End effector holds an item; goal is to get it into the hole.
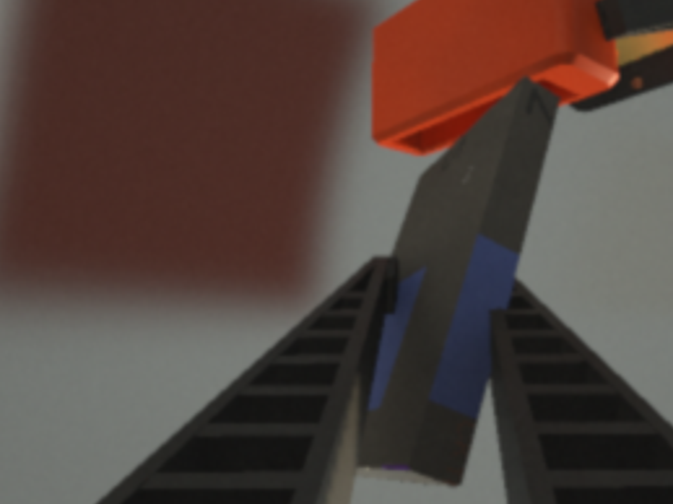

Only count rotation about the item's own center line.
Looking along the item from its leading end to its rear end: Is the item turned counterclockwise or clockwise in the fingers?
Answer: Counterclockwise
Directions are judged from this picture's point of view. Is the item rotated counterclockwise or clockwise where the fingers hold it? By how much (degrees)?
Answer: Clockwise, 27 degrees
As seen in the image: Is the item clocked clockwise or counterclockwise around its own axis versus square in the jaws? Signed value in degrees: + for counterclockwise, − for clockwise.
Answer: -27
